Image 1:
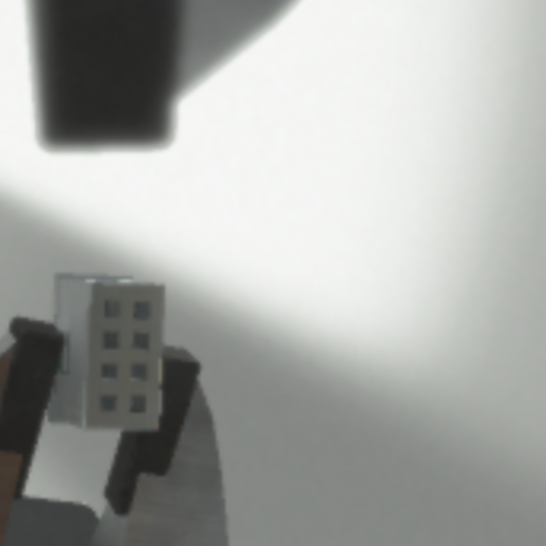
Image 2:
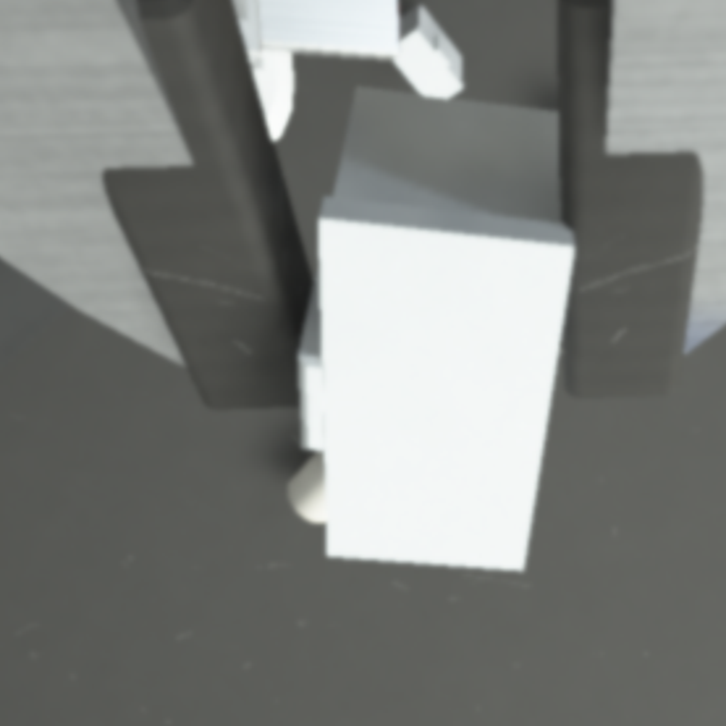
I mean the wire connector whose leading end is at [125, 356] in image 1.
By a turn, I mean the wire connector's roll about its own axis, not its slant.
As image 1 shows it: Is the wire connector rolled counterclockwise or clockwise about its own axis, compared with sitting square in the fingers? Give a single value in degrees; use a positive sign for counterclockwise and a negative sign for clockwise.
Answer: 9

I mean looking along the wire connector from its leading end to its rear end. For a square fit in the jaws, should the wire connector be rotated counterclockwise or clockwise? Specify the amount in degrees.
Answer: 9° clockwise

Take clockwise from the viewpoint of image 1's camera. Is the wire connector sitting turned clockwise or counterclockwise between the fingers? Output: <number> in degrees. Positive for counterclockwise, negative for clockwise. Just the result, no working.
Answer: 9

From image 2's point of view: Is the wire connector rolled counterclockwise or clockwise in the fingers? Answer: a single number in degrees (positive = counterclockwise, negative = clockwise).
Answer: -9
